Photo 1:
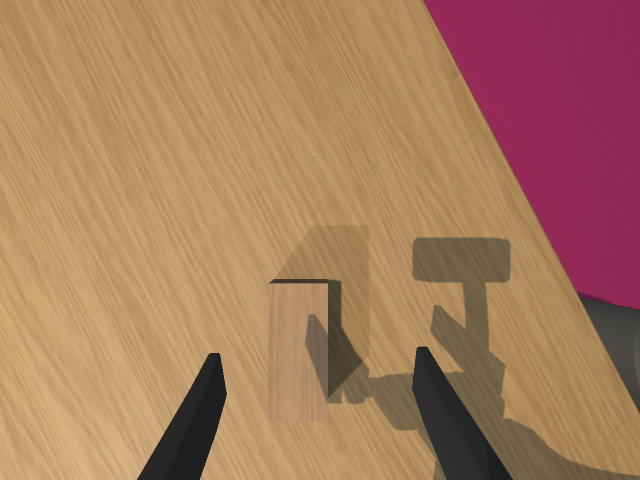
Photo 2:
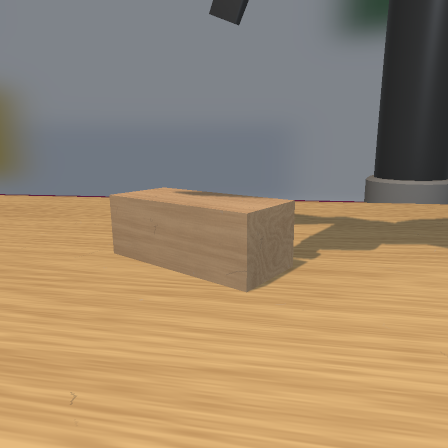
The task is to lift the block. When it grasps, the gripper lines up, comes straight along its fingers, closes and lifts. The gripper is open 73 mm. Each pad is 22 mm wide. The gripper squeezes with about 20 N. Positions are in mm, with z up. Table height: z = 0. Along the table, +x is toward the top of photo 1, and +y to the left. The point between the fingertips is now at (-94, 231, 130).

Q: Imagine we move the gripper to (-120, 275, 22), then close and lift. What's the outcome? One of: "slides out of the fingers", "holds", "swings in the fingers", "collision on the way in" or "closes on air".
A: collision on the way in
